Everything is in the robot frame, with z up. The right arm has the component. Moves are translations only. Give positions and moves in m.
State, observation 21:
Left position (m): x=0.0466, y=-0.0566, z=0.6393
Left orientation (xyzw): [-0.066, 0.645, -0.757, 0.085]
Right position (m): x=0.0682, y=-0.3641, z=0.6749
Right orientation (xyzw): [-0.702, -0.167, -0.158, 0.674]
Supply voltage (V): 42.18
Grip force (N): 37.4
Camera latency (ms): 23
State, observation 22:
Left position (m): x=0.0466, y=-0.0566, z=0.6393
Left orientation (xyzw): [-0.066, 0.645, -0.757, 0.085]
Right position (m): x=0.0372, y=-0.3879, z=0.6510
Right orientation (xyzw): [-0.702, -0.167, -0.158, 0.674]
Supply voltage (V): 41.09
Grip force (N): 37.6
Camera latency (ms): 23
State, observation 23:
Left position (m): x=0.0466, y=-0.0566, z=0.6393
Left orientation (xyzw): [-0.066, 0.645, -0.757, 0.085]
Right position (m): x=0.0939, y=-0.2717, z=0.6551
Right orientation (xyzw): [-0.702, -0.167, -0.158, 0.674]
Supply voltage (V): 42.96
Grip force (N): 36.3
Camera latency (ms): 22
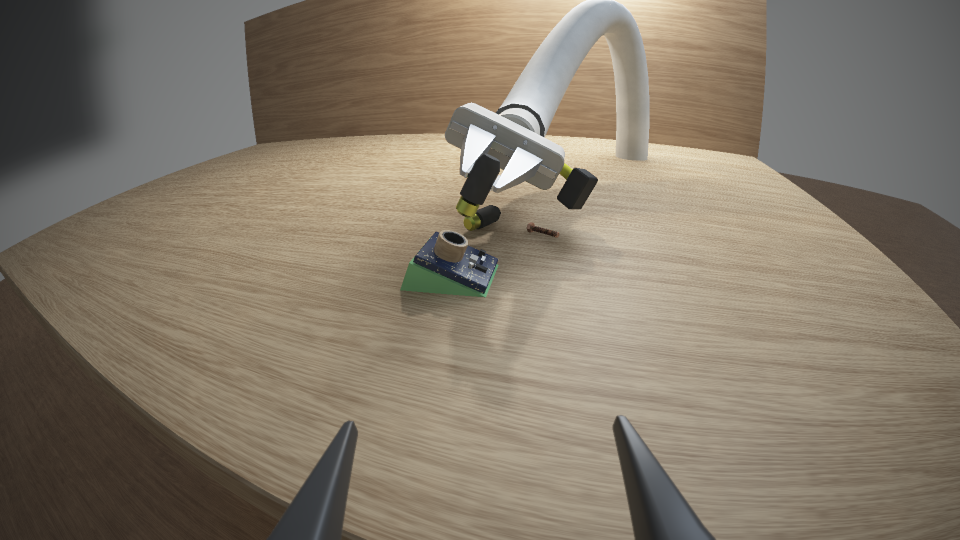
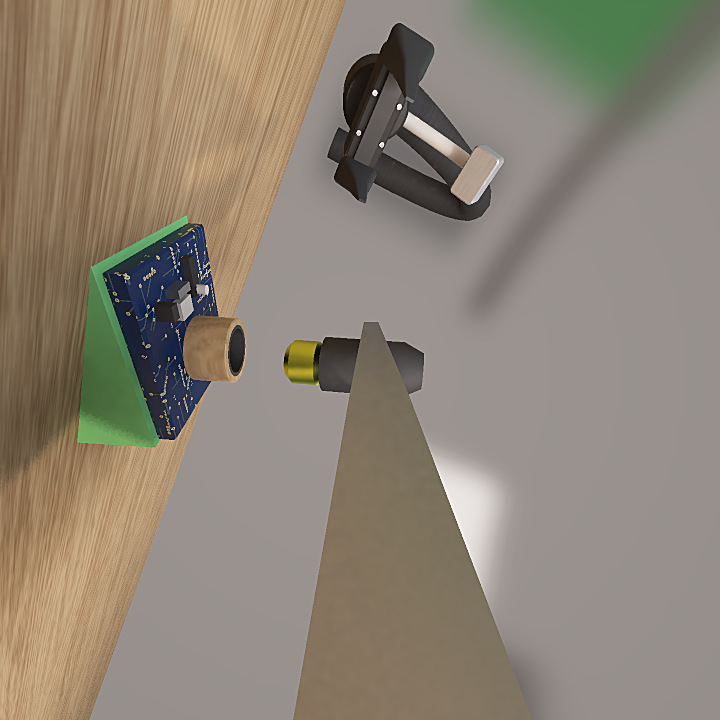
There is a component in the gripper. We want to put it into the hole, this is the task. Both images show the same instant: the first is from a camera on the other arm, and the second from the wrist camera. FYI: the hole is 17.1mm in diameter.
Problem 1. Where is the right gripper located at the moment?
x=0.0939, y=-0.2717, z=0.6551
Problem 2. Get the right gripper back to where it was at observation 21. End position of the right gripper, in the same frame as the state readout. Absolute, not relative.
x=0.0682, y=-0.3641, z=0.6749
